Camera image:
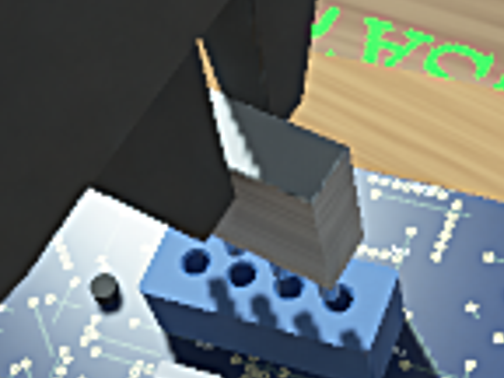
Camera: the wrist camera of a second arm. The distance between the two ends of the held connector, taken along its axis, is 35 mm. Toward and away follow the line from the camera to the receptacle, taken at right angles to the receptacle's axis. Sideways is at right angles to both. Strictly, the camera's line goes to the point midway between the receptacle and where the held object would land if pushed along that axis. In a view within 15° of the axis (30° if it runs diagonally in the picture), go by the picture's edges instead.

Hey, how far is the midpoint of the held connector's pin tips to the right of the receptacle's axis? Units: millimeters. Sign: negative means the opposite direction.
0.2
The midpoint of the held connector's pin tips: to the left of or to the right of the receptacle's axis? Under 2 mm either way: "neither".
neither
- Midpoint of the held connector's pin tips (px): x=259, y=259
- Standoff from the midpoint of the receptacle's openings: 6.3 mm
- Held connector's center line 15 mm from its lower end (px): x=241, y=207
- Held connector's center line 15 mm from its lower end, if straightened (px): x=238, y=202
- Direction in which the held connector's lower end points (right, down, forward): [0.05, 0.42, 0.91]
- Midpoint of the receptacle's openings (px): x=265, y=280
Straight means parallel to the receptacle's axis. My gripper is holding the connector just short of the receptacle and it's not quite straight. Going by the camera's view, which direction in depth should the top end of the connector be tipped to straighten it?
Away from the camera
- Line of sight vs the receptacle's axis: 32 degrees
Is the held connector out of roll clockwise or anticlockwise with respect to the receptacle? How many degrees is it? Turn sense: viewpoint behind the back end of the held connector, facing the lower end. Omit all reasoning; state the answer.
Clockwise, 9 degrees
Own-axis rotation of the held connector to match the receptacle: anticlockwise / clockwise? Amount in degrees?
Anticlockwise, 9 degrees
